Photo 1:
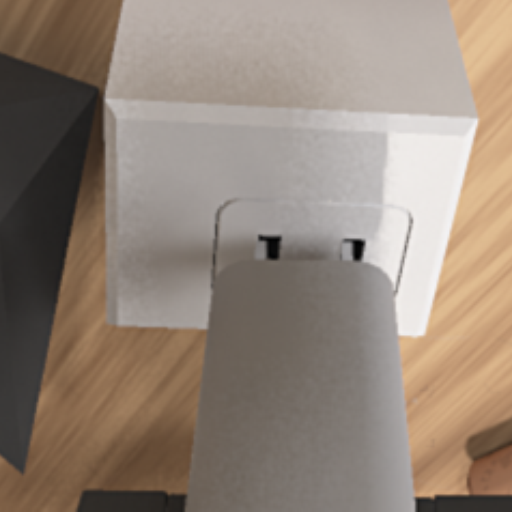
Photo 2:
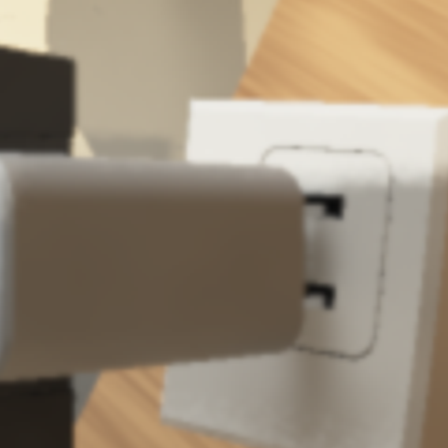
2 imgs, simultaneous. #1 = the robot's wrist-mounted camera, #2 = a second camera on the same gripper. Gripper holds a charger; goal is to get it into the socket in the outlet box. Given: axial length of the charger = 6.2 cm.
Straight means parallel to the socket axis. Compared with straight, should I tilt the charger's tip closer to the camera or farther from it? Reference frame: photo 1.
Closer to the camera.
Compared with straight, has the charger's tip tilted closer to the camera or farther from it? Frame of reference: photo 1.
Farther from the camera.
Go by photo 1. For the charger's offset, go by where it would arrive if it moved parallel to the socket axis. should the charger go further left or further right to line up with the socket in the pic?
further right
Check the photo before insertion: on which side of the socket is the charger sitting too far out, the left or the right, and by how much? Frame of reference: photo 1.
The left, 0.9 mm
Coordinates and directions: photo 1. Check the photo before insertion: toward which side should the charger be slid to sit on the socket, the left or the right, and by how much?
The right, 0.9 mm
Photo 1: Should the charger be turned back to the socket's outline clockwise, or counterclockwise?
clockwise
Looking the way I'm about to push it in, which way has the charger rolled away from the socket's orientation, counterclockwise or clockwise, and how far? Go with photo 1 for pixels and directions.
Counterclockwise, 5°.
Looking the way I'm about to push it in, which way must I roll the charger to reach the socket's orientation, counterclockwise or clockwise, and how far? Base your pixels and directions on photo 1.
Clockwise, 5°.
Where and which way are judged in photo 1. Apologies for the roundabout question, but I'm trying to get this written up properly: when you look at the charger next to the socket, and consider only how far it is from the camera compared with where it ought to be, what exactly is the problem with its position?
It's too close to the camera
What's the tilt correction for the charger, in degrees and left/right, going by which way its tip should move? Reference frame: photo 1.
2° left
